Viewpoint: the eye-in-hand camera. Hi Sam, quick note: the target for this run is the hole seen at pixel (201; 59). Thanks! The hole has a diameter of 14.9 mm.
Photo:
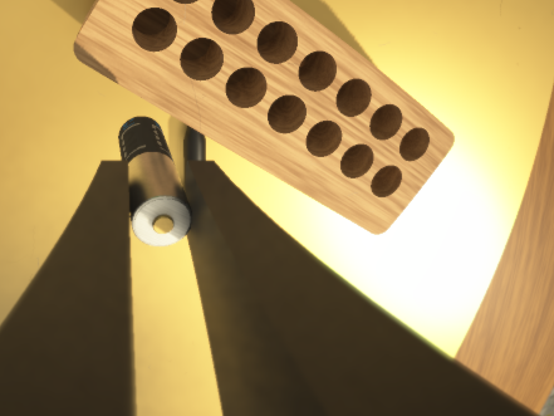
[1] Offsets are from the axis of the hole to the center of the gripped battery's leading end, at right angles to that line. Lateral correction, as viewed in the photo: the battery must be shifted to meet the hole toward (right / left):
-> Right
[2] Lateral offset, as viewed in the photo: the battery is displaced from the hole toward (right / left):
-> Left
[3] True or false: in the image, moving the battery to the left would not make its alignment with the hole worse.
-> False
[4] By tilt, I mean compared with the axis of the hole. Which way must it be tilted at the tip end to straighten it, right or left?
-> right
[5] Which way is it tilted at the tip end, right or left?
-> left
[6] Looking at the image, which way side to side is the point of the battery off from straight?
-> Left
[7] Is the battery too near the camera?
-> No
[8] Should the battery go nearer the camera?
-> Yes
